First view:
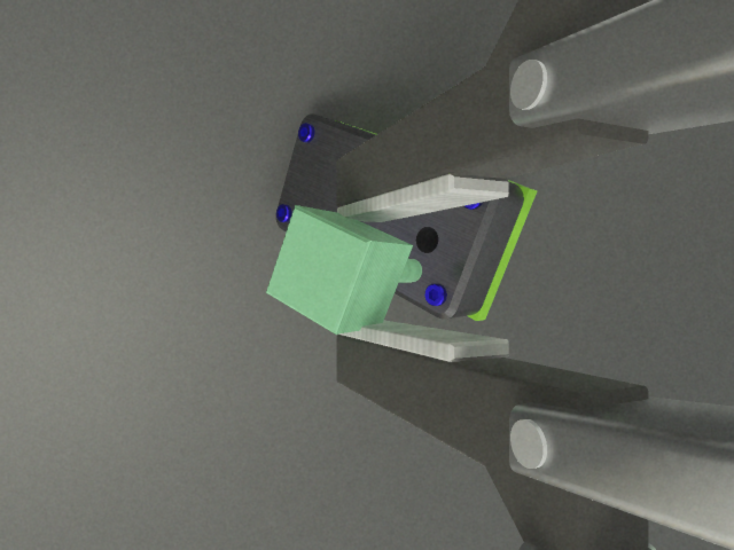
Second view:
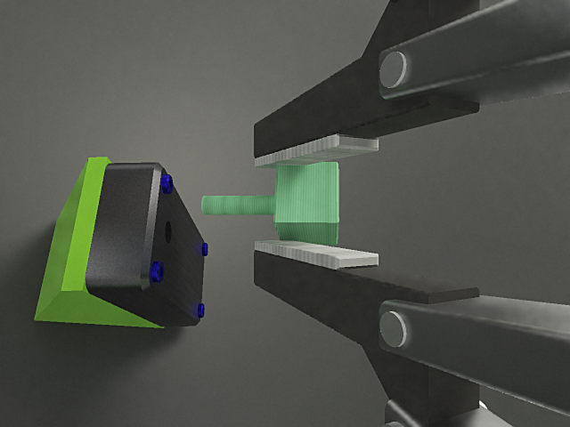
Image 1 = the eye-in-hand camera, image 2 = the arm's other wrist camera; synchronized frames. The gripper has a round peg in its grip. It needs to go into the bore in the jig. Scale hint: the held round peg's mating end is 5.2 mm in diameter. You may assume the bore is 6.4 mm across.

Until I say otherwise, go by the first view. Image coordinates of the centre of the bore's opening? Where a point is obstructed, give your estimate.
(427, 239)

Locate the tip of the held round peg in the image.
(411, 270)

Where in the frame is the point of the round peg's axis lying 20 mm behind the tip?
(363, 269)

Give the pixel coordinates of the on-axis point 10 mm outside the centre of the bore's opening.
(402, 238)

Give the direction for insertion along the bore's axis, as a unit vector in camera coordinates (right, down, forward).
[0.62, -0.02, 0.78]

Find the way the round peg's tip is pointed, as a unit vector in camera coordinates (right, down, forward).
[0.51, 0.00, 0.86]

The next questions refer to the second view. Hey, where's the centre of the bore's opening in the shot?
(168, 232)

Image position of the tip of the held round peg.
(204, 205)

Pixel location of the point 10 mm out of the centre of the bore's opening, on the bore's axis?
(204, 231)

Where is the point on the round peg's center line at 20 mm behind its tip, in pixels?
(277, 205)

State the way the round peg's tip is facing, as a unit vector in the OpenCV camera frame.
[-0.99, 0.00, 0.13]

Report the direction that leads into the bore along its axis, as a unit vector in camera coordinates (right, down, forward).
[-1.00, 0.02, 0.00]

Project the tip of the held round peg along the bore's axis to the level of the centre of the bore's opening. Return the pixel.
(165, 205)

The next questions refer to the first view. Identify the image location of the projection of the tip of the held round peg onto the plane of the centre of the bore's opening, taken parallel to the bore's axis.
(436, 270)

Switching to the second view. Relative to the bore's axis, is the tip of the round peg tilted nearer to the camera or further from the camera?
Further

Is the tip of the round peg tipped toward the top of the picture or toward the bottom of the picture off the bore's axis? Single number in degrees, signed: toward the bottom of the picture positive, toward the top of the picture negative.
-1.1

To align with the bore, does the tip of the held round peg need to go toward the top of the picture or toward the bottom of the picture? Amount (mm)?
7.2 mm down

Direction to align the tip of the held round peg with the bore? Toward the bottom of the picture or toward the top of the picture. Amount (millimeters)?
7.2 mm down

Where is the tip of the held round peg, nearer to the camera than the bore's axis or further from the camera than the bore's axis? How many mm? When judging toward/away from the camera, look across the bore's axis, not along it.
2.8 mm nearer
